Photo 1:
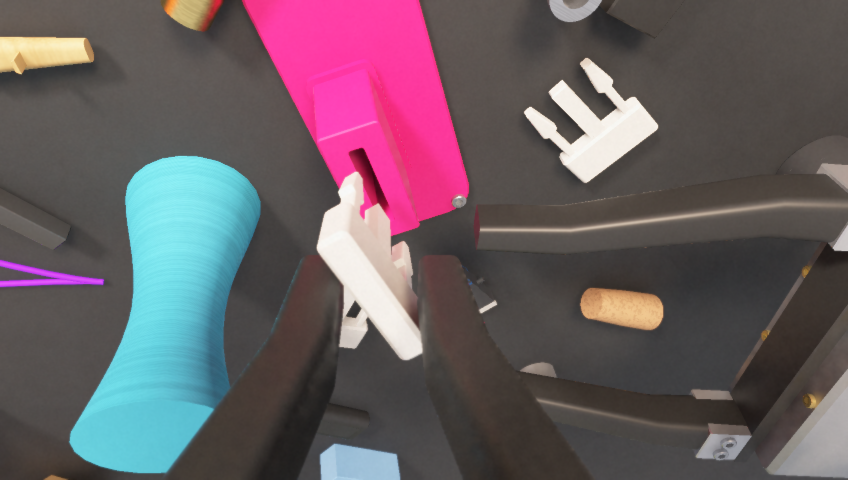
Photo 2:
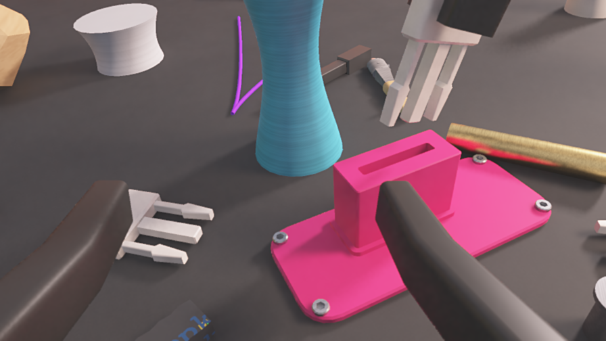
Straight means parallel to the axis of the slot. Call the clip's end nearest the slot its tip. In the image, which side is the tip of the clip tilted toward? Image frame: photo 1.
Right
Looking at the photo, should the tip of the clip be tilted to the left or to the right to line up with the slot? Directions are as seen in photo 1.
To the left.
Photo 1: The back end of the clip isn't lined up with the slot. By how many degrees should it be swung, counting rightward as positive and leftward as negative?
+4°
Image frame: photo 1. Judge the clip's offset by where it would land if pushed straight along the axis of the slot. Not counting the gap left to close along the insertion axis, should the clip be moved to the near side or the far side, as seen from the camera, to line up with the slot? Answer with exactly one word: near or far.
far
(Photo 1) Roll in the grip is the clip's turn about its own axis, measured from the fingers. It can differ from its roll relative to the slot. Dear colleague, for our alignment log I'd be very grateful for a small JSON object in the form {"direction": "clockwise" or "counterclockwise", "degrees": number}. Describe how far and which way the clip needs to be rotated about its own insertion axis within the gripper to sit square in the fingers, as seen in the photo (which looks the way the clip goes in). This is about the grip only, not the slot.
{"direction": "clockwise", "degrees": 32}
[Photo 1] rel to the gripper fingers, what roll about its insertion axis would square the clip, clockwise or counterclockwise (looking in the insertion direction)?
clockwise
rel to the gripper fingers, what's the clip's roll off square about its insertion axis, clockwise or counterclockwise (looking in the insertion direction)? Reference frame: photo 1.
counterclockwise
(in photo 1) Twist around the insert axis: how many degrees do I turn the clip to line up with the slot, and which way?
12°, clockwise
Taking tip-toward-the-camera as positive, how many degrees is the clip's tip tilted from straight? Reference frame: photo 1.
-20 degrees
